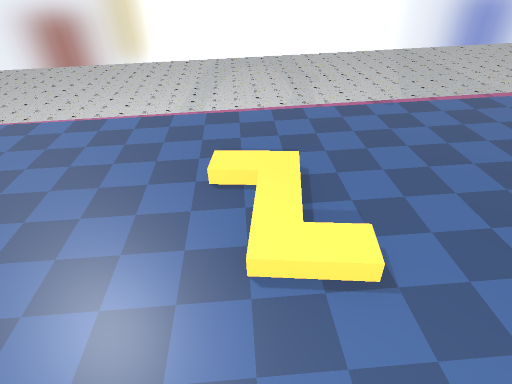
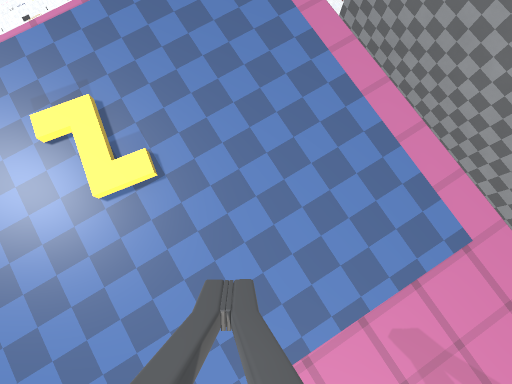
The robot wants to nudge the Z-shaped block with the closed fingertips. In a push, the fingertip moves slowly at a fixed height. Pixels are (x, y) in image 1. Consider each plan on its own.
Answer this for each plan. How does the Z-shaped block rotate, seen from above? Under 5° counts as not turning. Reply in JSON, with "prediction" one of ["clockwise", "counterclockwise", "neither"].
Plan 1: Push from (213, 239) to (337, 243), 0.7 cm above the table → {"prediction": "counterclockwise"}
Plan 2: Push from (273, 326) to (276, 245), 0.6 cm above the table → {"prediction": "neither"}
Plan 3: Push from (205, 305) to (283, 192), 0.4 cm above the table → {"prediction": "counterclockwise"}
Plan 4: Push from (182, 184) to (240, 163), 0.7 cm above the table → {"prediction": "clockwise"}
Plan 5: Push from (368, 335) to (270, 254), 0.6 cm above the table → {"prediction": "clockwise"}
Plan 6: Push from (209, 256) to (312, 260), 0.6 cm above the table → {"prediction": "counterclockwise"}
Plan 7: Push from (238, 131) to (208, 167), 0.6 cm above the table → {"prediction": "counterclockwise"}
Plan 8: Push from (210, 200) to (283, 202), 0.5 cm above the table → {"prediction": "neither"}
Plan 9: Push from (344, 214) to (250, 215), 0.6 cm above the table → {"prediction": "clockwise"}
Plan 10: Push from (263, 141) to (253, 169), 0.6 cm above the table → {"prediction": "counterclockwise"}
